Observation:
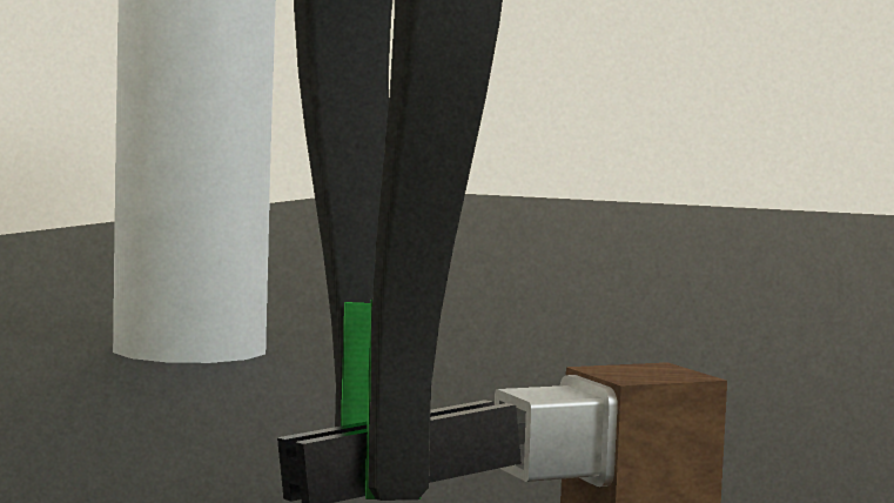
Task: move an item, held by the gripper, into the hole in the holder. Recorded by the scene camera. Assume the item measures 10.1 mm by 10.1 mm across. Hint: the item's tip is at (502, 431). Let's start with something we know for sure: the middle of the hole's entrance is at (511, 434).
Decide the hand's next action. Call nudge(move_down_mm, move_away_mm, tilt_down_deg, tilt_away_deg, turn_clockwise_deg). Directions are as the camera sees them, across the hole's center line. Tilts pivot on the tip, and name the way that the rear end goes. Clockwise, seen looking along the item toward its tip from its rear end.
nudge(0.7, 19.4, -6, 5, 6)

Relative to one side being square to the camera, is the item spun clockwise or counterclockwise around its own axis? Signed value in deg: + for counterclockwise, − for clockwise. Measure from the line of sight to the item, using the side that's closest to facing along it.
-11

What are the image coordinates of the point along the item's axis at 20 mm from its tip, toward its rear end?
(401, 451)

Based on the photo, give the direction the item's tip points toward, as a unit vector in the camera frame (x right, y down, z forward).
[0.87, -0.11, 0.48]

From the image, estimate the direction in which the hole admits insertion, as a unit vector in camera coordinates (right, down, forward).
[0.92, -0.01, 0.40]

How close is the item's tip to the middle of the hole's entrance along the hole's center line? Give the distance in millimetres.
12 mm

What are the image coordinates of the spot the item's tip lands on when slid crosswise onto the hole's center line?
(455, 438)

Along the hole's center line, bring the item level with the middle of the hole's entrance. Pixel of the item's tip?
(561, 427)
